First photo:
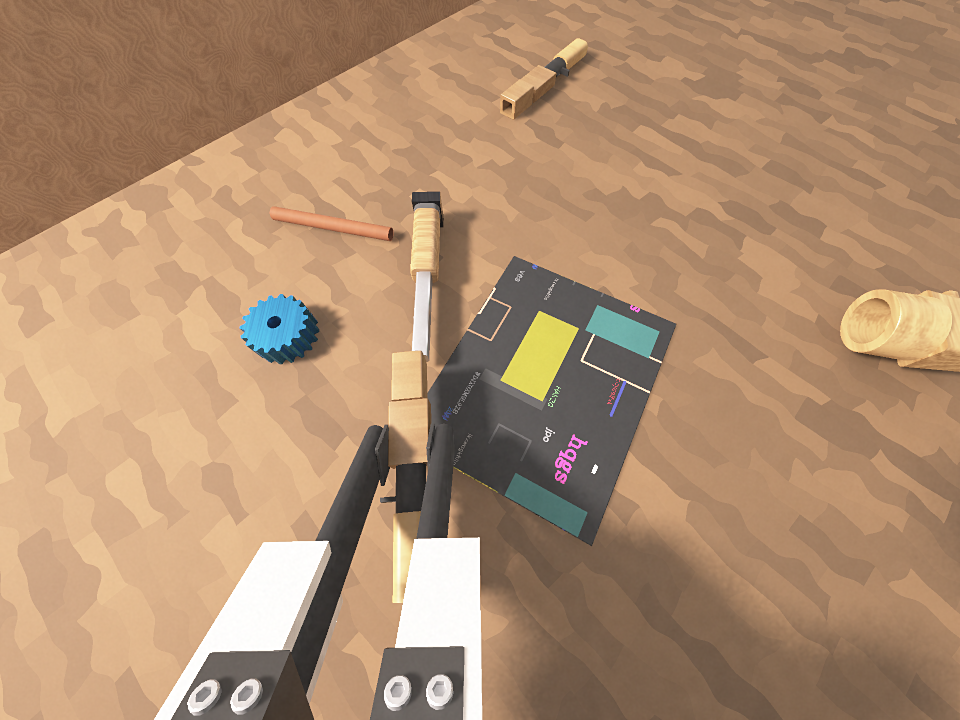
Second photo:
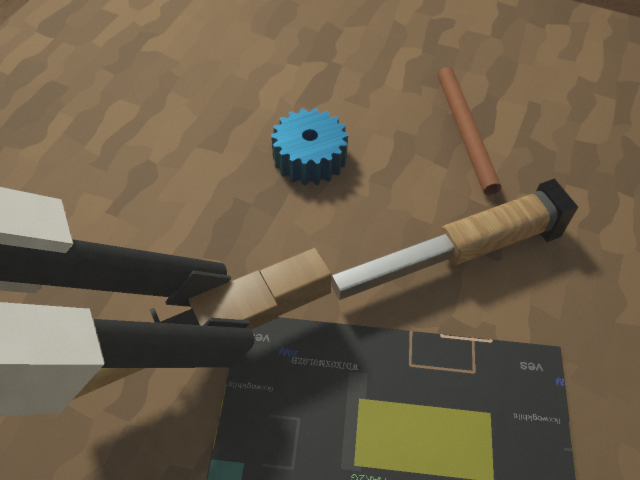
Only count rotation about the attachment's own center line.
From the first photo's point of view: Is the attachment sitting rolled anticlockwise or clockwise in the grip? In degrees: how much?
anticlockwise, 2°

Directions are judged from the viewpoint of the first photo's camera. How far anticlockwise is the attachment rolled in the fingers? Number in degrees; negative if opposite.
2
